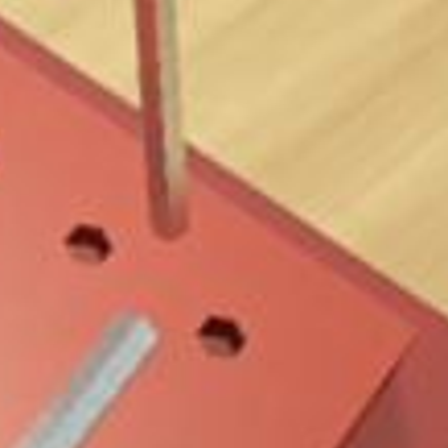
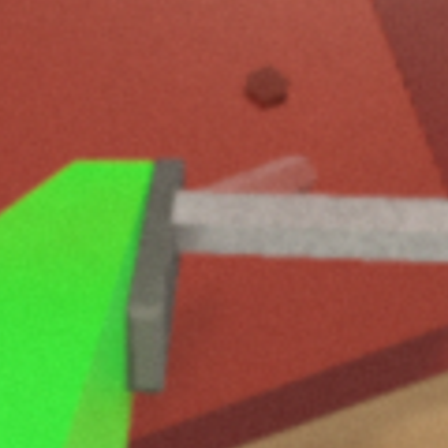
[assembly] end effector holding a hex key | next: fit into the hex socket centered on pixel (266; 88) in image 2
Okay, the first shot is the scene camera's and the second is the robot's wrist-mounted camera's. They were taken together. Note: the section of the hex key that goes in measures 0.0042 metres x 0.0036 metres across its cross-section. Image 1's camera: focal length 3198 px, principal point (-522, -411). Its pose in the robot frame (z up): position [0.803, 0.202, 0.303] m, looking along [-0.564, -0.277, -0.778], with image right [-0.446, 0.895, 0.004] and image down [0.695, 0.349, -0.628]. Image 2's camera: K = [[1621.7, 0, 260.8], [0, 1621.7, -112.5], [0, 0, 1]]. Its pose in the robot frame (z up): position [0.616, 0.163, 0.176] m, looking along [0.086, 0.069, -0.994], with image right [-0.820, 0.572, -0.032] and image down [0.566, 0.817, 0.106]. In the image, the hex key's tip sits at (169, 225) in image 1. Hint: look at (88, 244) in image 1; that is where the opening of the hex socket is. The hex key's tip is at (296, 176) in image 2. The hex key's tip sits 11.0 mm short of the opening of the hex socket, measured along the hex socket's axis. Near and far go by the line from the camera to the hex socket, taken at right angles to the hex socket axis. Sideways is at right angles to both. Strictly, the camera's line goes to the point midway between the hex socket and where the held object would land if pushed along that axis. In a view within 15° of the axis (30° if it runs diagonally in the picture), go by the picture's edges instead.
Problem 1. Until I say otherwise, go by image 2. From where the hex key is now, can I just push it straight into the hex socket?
No. Swing the hex key's tail end 5° right and 13° down in the image, pivoting on its leading end. Turn it 22° counterclockwise, as seen from its tail end. Move the hex key 3 mm left and 6 mm up in the image. Then guide it straight in.

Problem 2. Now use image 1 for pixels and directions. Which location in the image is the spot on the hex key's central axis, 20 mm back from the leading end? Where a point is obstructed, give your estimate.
(160, 93)

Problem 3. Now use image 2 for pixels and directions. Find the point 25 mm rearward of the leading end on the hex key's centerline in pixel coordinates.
(265, 193)

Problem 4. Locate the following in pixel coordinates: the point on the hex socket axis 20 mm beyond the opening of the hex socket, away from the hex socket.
(260, 139)

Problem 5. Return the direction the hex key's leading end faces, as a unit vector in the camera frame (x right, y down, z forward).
[0.12, 0.12, 0.98]

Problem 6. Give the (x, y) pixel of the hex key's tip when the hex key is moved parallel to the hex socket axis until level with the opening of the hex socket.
(297, 145)

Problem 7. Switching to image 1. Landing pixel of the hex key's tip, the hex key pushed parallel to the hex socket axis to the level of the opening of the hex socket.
(150, 279)

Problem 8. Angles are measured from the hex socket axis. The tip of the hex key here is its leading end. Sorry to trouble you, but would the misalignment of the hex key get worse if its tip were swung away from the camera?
No

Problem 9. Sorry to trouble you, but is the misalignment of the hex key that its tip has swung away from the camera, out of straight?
No
